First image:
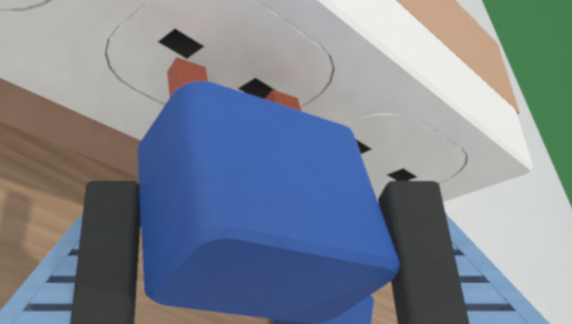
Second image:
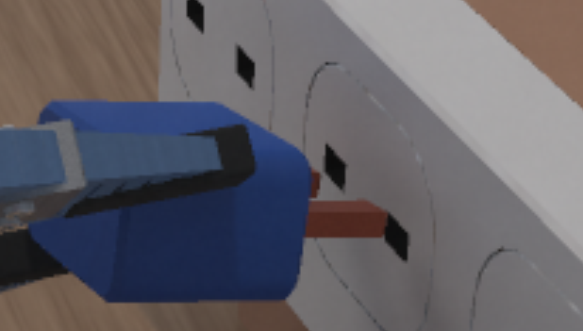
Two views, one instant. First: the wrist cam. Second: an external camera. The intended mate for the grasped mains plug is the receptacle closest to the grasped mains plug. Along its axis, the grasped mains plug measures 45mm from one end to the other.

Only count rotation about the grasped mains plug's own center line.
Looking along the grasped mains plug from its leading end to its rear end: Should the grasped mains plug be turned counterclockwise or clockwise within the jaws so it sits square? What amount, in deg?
Clockwise, 29.1°
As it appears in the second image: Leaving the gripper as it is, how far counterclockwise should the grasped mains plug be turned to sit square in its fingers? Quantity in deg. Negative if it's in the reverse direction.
29.1
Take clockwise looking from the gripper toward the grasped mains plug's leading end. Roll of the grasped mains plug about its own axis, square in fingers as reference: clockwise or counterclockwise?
Clockwise
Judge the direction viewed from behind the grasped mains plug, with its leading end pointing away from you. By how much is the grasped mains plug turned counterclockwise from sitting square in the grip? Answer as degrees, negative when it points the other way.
-29.1
